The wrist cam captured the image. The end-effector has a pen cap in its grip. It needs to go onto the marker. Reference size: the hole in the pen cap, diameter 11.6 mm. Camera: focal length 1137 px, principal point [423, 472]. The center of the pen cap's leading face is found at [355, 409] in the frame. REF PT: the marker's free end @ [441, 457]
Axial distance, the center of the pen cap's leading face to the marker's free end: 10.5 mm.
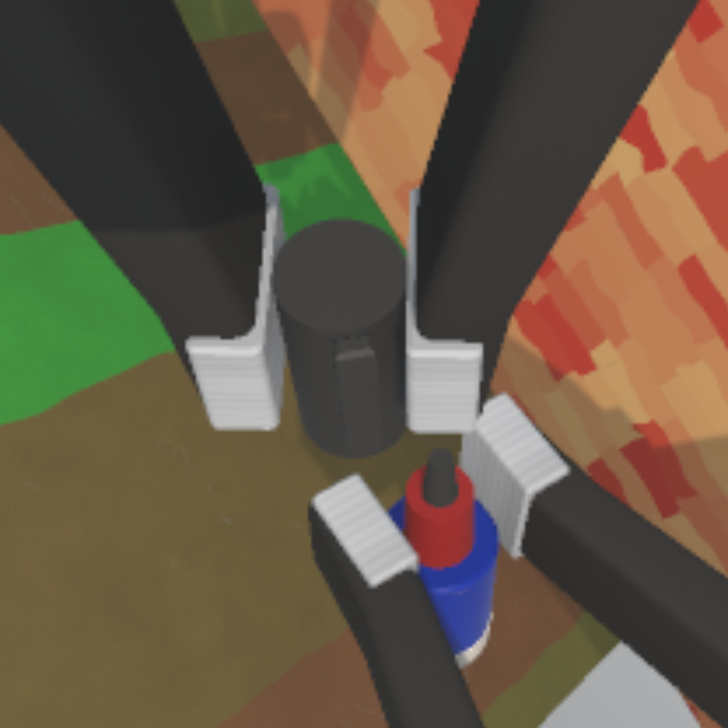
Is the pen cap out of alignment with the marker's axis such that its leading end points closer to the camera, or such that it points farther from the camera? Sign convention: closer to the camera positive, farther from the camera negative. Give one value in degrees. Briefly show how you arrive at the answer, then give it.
Leading end at [355, 409]
20 mm back along its center line: [345, 322]
If it were straight, that would be at [347, 303]
The difference has a component of 17.6 px closer to the camera
At about 6.98 px/mm, that's 17.6 / 6.98 = 2.5 mm
Its tail end leans asin(2.5 / 20) = 7° that way, so its leading end points farther from the camera
Answer: -7
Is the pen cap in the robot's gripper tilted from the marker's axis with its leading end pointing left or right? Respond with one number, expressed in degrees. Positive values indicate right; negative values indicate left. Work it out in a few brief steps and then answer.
Leading end at [355, 409]
20 mm back along its center line: [345, 322]
If it were straight, that would be at [347, 303]
The difference has a component of 2.1 px left
At about 9.12 px/mm, that's 2.1 / 9.12 = 0.2 mm
Its tail end leans asin(0.2 / 20) = 1° that way, so its leading end points right
Answer: 1
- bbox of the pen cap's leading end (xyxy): [300, 362, 411, 459]
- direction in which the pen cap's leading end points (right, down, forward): [0.00, 0.43, 0.90]
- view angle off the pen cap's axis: 29 degrees
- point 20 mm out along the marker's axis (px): [444, 364]
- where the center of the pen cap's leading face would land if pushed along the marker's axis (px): [359, 456]
